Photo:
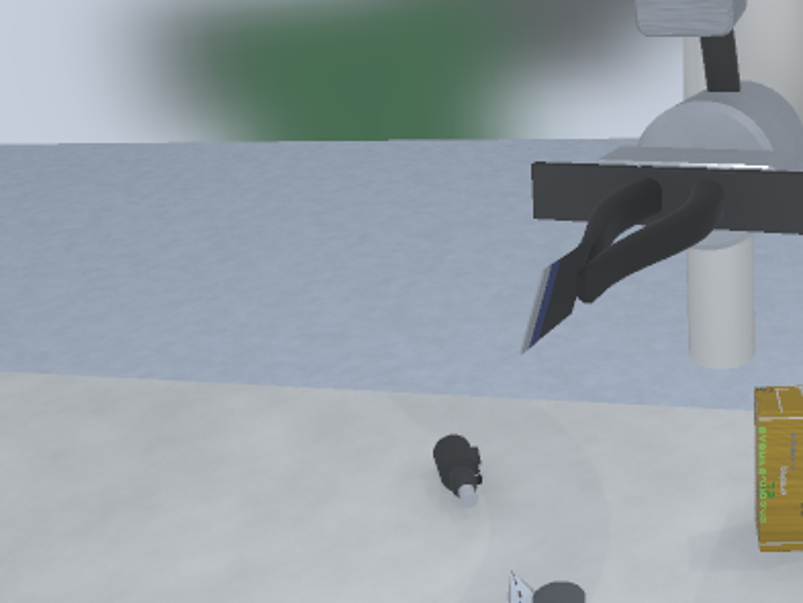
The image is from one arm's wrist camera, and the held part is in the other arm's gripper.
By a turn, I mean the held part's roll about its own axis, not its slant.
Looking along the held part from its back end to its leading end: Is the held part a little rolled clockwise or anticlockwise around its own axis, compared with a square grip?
Anticlockwise
